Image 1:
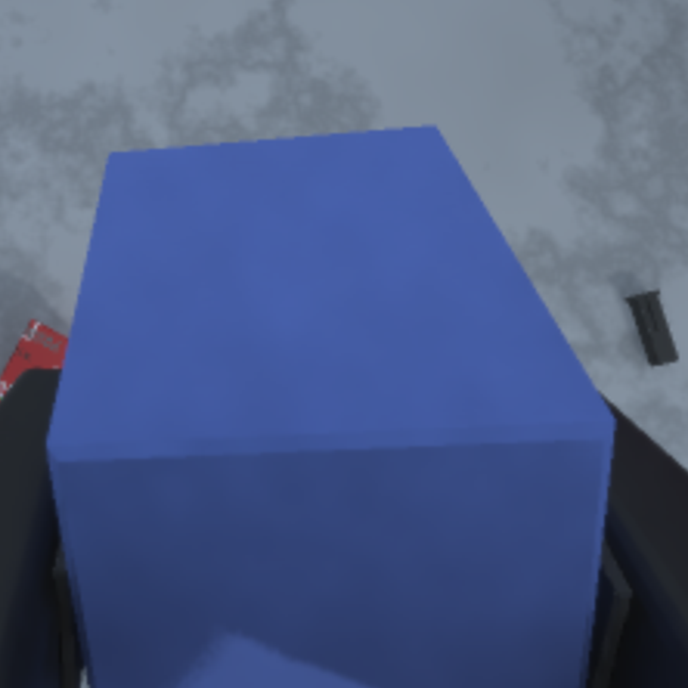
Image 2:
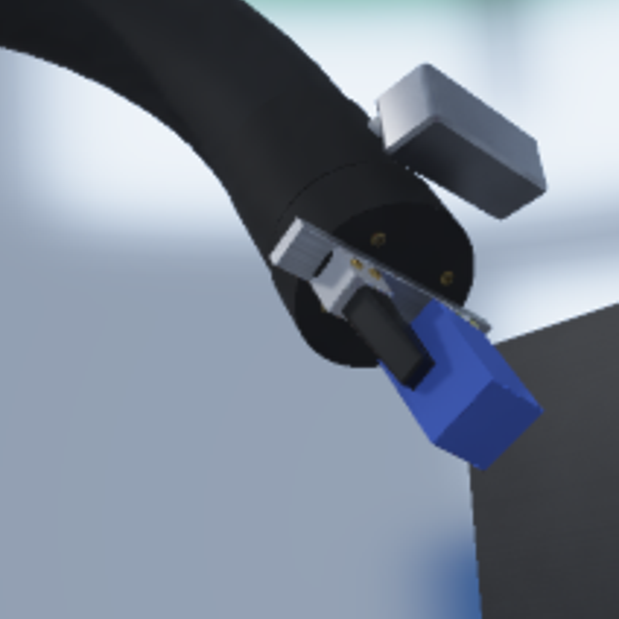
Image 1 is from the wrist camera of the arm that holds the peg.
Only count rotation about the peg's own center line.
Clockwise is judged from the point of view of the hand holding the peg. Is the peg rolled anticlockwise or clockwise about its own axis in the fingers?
anticlockwise
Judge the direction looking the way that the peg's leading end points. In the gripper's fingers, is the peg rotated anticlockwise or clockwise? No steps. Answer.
anticlockwise
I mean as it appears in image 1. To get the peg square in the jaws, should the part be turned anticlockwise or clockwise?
clockwise
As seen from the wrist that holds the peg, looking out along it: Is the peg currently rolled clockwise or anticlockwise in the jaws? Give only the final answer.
anticlockwise
